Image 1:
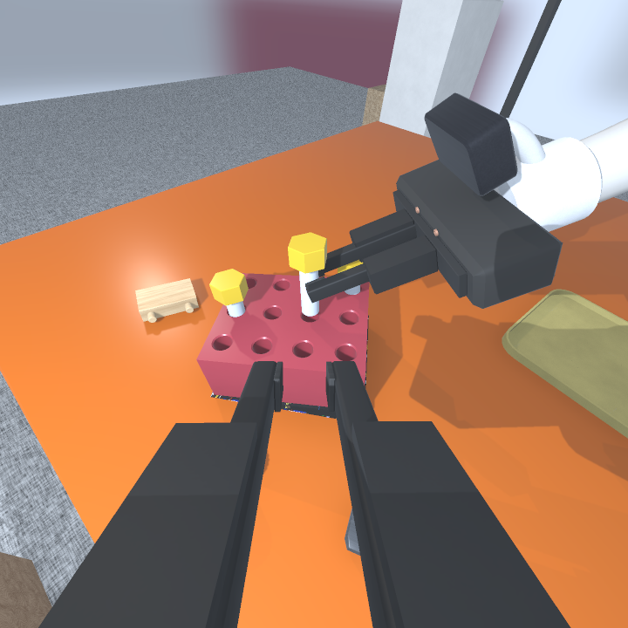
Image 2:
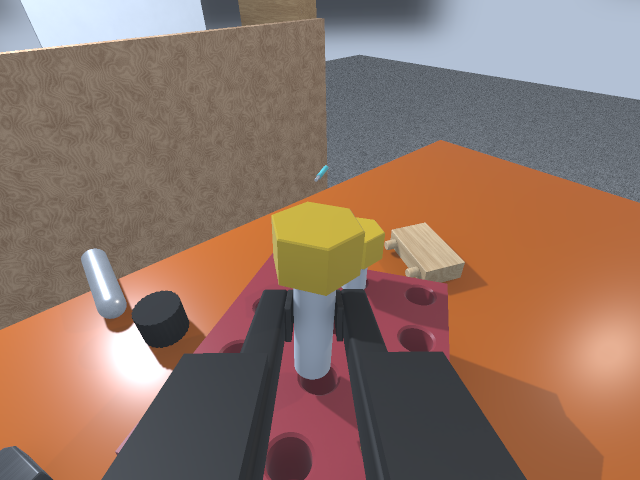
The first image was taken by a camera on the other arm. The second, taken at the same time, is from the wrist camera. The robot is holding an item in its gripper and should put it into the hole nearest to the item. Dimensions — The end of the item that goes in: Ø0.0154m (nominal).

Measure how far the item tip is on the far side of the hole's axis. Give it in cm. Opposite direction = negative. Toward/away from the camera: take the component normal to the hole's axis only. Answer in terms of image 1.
-0.28

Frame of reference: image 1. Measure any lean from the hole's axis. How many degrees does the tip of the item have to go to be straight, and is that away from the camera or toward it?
2°, away from the camera

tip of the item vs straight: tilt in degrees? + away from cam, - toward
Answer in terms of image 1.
-2°

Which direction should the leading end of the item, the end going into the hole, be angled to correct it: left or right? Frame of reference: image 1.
right

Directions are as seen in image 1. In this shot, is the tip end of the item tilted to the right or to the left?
It's tilted to the left.

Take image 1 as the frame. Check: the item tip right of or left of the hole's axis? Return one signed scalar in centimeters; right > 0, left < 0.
0.03
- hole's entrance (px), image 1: (310, 314)
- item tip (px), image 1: (310, 311)
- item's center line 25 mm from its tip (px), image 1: (309, 289)
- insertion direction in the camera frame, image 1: [0.06, 0.70, 0.71]
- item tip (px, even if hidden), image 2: (312, 364)
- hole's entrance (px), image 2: (318, 376)
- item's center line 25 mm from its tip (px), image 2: (313, 323)
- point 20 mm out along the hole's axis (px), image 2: (319, 344)
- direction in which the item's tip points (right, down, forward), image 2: [-0.03, 0.84, 0.54]
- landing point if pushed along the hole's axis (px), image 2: (312, 376)
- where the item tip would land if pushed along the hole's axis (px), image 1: (311, 316)
